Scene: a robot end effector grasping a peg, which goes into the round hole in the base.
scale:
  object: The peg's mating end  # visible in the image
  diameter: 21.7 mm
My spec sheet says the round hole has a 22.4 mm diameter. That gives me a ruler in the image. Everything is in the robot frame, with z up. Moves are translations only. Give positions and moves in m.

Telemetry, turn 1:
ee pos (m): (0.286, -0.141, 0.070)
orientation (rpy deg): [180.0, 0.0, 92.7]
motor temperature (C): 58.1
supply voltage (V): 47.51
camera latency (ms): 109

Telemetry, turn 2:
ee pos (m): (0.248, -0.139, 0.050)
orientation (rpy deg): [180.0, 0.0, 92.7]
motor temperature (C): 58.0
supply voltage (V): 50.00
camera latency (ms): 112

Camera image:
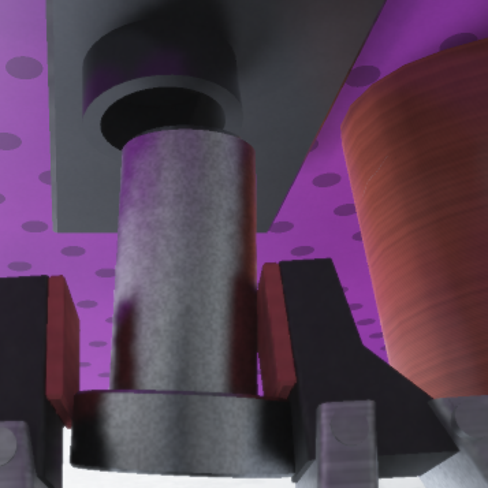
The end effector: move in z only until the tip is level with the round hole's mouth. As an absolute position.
(0.248, -0.139, 0.040)
